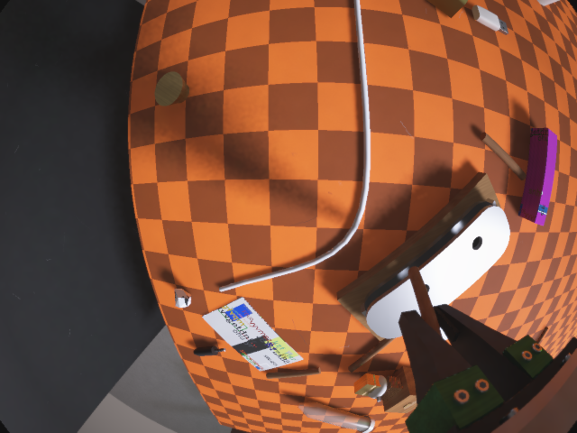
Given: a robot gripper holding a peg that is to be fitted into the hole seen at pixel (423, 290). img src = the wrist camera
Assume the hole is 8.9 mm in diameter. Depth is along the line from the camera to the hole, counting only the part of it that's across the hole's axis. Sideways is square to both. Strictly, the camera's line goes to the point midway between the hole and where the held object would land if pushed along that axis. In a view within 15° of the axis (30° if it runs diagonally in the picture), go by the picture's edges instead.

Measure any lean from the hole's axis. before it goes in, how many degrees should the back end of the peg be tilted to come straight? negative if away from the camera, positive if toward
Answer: +6°

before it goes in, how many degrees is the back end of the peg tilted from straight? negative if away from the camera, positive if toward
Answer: -6°

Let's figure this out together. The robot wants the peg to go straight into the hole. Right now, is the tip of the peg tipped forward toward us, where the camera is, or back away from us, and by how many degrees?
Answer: Forward toward us, 6 degrees.

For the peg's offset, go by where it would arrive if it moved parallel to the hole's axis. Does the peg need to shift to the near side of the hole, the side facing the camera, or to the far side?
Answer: far

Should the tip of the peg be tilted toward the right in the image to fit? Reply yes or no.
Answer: no

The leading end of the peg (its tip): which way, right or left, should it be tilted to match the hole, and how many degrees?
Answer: Left, 10°
